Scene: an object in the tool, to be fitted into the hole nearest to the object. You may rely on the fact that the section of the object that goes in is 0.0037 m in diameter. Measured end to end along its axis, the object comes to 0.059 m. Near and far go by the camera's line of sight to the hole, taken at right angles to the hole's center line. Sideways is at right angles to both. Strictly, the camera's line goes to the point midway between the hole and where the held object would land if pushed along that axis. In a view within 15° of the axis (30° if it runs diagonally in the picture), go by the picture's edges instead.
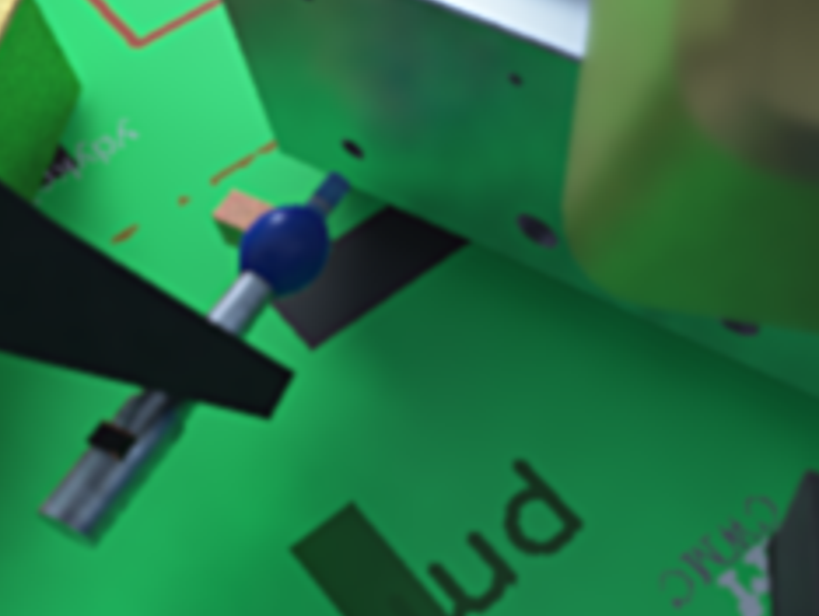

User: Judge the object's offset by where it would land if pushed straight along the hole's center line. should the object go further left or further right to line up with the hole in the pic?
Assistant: further left
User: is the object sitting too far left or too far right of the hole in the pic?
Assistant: too far right
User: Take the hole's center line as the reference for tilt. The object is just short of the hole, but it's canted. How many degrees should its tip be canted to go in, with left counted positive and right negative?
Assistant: -2°
